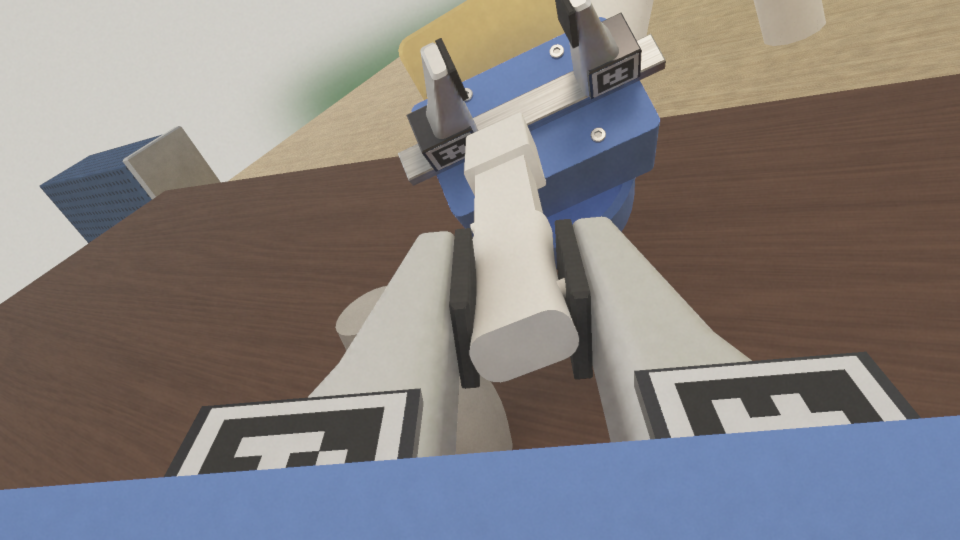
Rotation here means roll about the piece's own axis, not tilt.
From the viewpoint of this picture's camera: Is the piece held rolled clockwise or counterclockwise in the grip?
counterclockwise

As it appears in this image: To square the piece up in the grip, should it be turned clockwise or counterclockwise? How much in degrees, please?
clockwise, 19°

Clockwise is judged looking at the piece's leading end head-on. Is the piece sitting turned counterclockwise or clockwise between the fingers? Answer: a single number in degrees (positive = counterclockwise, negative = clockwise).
-19
